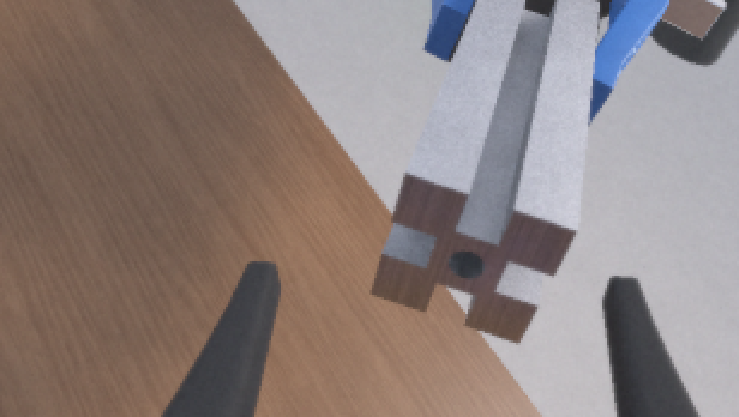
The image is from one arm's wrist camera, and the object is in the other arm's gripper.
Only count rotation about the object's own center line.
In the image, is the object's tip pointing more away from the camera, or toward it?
Toward
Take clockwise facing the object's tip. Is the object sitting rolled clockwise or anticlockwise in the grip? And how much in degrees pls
Anticlockwise, 7.3°
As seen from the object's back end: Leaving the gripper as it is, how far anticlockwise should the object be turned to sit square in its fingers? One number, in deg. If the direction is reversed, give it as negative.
+7.3
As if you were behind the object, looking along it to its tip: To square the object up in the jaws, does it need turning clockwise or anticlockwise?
Anticlockwise
